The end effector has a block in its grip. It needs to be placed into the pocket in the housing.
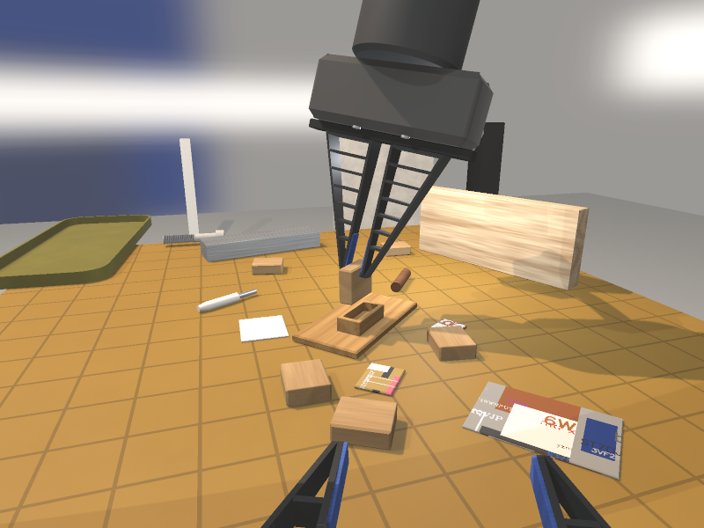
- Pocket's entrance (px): (361, 310)
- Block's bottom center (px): (356, 297)
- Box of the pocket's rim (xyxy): [342, 301, 378, 320]
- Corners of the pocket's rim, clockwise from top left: (342, 316), (364, 301), (378, 304), (357, 320)
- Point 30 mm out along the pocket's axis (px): (361, 269)
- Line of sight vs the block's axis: 69°
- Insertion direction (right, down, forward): [0.00, 0.96, 0.29]
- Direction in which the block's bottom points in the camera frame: [0.02, 0.96, 0.28]
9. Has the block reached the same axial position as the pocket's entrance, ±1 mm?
No
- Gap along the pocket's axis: 9.0 mm
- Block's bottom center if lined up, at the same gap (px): (361, 298)
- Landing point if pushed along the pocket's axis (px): (356, 310)
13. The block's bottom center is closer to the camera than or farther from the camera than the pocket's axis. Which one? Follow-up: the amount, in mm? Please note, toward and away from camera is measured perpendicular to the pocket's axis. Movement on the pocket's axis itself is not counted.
Farther, 0.8 mm
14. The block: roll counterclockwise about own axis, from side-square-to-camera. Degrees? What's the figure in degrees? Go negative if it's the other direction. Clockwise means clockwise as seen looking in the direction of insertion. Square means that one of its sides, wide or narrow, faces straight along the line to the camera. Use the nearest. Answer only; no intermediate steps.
-30
